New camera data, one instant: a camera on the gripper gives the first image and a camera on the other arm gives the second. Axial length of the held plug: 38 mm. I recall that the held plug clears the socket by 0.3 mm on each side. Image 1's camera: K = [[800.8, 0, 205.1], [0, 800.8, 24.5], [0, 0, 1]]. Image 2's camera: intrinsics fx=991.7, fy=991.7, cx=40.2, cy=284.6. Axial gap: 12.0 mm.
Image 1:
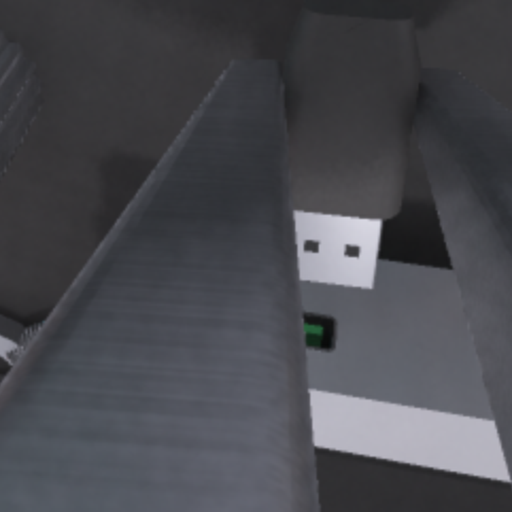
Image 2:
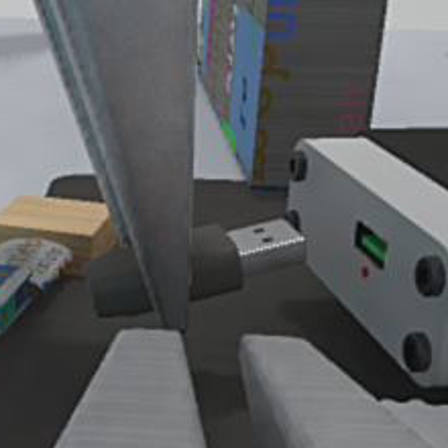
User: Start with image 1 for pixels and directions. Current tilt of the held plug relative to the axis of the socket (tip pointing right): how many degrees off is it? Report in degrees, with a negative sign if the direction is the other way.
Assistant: 0
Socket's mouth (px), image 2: [370, 244]
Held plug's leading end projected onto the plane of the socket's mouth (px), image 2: [359, 237]
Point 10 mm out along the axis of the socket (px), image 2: [315, 246]
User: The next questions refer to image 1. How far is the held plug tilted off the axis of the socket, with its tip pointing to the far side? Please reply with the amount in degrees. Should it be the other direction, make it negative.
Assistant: -13
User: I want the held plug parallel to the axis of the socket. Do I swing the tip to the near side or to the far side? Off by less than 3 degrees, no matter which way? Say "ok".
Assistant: Far side
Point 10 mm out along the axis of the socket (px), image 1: [292, 280]
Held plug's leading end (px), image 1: [327, 274]
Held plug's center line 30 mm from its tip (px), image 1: [350, 71]
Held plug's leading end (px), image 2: [295, 239]
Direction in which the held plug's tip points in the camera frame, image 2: [0.97, -0.24, 0.01]
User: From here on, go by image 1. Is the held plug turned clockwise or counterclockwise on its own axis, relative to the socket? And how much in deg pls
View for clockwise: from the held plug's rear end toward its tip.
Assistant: Counterclockwise, 3 degrees
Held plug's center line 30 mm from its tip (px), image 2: [133, 279]
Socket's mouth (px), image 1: [288, 327]
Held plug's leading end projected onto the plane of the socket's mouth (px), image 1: [321, 330]
